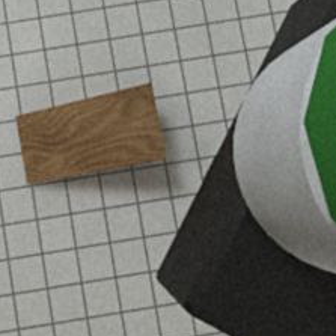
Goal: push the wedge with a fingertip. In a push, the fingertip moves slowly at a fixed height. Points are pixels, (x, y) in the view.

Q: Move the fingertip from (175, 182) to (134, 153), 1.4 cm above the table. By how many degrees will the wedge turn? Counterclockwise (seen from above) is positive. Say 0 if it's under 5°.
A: 6
